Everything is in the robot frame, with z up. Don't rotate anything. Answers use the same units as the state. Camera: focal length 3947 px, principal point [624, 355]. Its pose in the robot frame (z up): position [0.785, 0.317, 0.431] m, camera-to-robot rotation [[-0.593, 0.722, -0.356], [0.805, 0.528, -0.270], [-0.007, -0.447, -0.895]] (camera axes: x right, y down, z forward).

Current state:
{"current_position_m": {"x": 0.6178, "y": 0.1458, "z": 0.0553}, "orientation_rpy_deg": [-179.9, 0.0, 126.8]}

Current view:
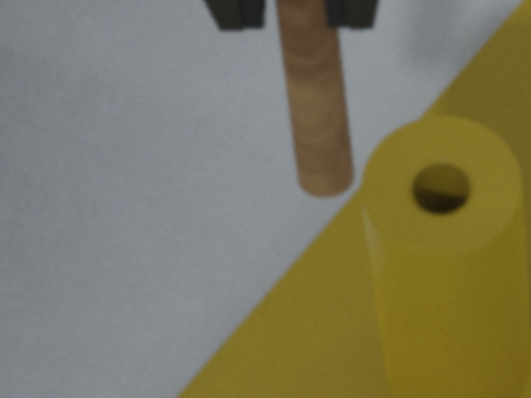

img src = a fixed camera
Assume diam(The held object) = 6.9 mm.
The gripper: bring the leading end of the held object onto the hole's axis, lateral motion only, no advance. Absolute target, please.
{"x": 0.6093, "y": 0.1564, "z": 0.0553}
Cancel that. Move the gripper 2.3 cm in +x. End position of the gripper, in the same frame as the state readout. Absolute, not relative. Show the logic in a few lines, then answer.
Now at {"x": 0.6178, "y": 0.1458, "z": 0.0553}
Move by {"x": 0.0230, "y": 0.0000, "z": 0.0000}
x: 0.6178 + 0.0230 = 0.6408
y: 0.1458 + 0.0000 = 0.1458
z: 0.0553 + 0.0000 = 0.0553
Answer: {"x": 0.6408, "y": 0.1458, "z": 0.0553}
